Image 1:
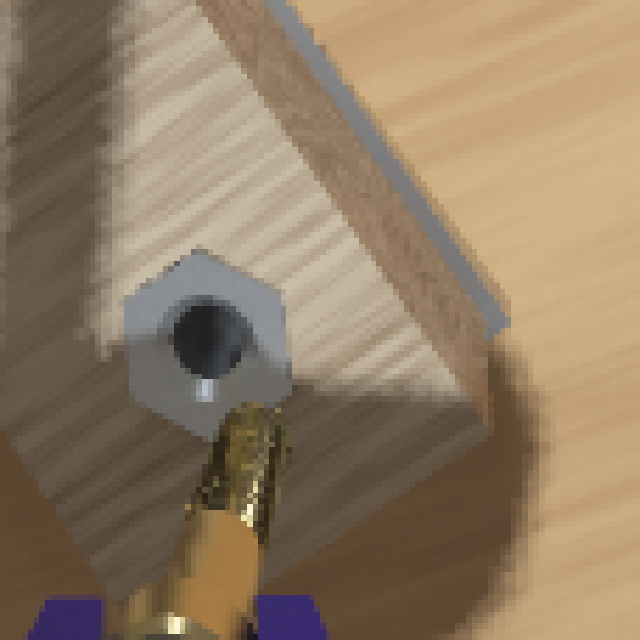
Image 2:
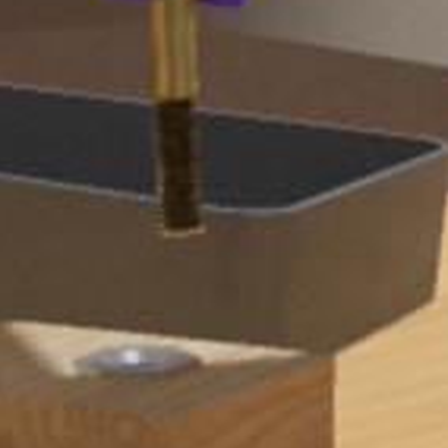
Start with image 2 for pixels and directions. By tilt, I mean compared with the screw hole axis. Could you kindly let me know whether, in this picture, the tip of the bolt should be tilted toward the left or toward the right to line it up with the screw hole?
The tip should be tilted toward the left.

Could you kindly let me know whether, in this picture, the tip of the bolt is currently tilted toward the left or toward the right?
The tip is tilted toward the right.

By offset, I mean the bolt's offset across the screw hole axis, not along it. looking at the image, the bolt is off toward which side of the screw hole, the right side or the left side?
the right side

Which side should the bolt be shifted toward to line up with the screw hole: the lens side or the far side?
the lens side
